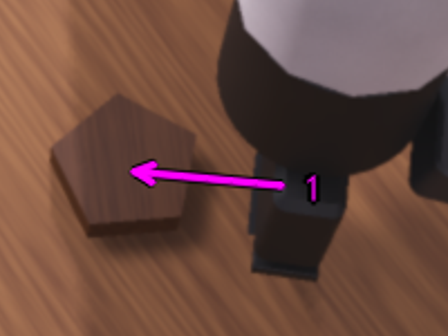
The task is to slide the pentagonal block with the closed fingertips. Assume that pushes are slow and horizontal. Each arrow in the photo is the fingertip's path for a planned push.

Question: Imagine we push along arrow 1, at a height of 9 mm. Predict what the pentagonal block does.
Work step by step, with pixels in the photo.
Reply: The push goes from (281, 185) to (135, 171).
In the photo, it goes mostly left.
The center of mass is at (125, 169).
The push's line passes through the center of mass.
Pushing left, through the center of mass, slides it with almost no turn.
Answer: It slides along with almost no turn.
